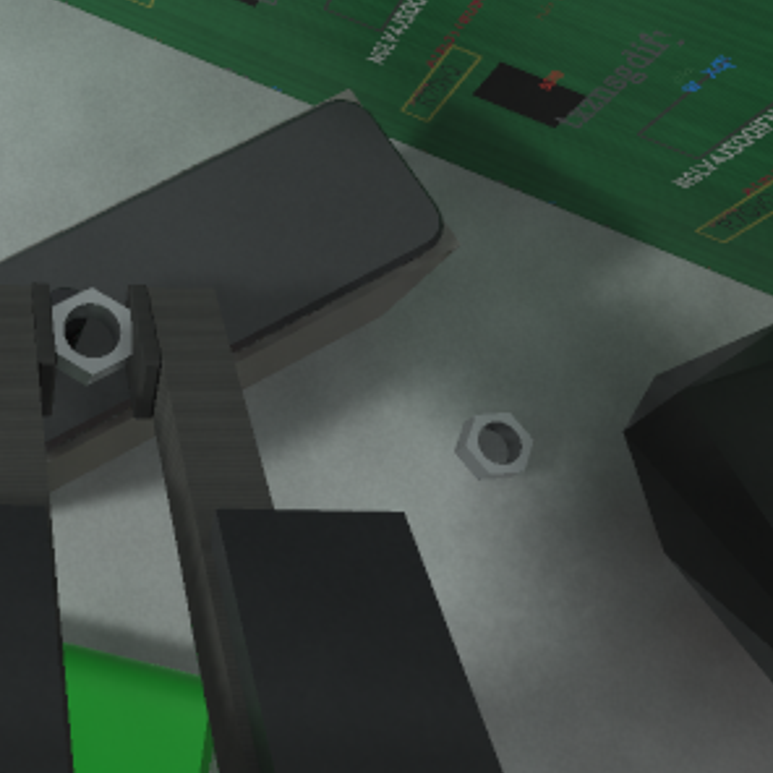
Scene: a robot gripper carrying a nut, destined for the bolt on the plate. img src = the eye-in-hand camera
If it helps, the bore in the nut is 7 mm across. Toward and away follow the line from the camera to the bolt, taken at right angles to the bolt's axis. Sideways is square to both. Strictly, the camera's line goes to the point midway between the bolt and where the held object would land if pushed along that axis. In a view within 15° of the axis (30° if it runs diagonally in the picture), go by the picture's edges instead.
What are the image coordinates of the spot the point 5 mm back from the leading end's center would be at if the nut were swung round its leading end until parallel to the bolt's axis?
(90, 331)

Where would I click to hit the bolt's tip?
(66, 308)

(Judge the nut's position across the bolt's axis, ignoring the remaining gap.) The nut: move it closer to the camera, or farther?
Farther

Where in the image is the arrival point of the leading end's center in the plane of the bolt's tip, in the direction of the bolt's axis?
(84, 346)

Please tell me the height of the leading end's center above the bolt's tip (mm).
1.4 mm
